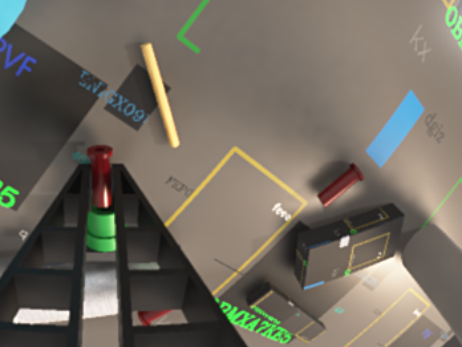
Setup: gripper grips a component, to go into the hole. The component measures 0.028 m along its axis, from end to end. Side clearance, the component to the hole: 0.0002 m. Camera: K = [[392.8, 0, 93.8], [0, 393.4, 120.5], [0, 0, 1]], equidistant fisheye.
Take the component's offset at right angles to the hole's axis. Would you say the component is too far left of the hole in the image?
Yes
